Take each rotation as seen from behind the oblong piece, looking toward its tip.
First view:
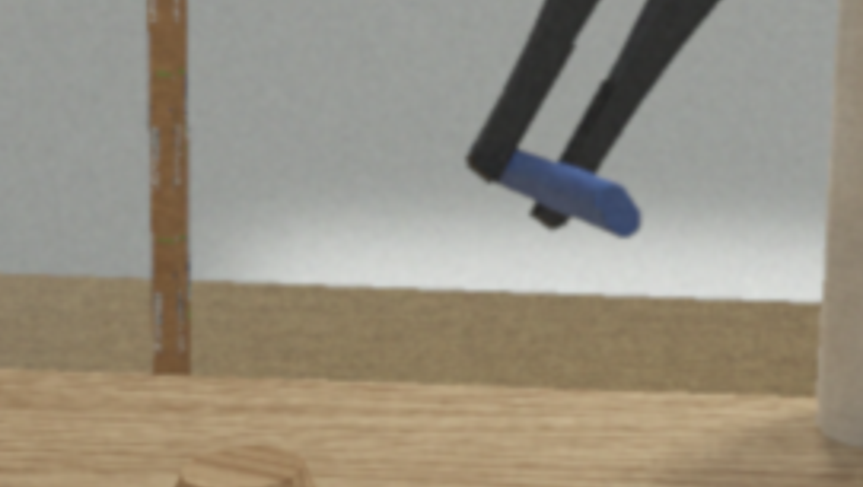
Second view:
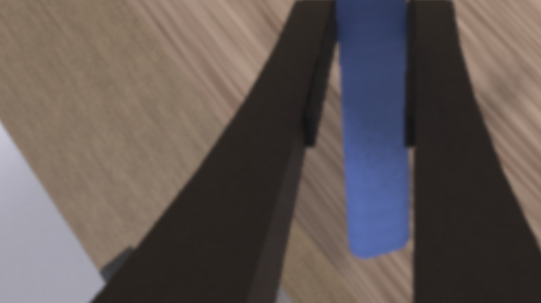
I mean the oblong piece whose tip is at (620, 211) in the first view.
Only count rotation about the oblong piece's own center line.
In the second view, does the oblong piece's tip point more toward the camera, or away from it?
away
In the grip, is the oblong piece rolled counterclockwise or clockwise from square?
counterclockwise
